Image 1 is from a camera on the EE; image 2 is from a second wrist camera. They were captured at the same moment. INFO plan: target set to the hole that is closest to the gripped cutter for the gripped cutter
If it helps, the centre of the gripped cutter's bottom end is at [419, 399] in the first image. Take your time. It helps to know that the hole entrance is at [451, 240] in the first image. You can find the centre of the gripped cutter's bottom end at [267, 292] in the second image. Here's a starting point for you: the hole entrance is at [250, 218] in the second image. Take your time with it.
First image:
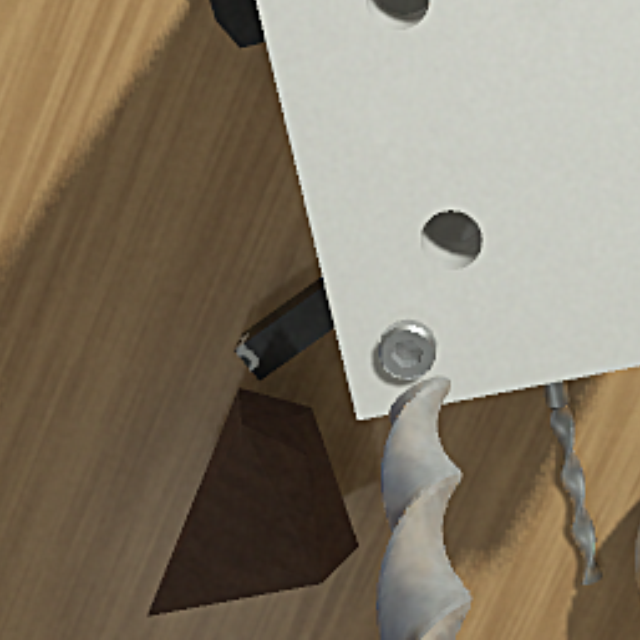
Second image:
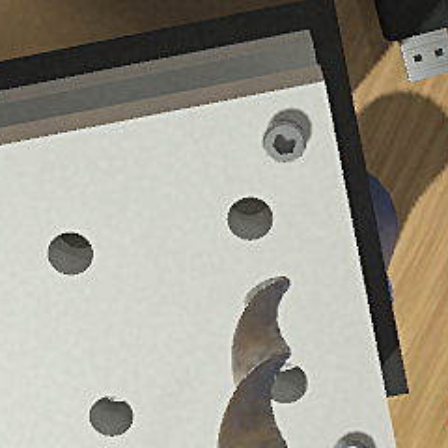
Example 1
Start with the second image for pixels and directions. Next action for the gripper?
Tilt the gripped cutter's tail end 4 degrees to the right, pivoting on its leading end. Shift the gripped cutter 1 mm to the left and 3 mm away from the viewer. Then push it straight in.
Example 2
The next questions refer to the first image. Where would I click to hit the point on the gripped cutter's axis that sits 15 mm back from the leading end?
[422, 527]
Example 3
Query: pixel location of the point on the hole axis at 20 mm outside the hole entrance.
[439, 344]
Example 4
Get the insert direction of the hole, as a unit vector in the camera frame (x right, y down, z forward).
[-0.01, -0.18, 0.98]
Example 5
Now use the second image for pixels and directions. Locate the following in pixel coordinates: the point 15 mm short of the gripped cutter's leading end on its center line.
[257, 390]
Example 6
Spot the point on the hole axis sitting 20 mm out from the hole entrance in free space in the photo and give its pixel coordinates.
[252, 310]
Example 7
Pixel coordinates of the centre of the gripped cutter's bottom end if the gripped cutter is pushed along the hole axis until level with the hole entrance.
[261, 194]
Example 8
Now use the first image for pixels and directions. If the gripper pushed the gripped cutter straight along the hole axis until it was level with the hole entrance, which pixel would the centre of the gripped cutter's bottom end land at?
[436, 273]
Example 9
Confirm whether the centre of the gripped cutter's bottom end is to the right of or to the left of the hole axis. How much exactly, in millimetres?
1 mm left
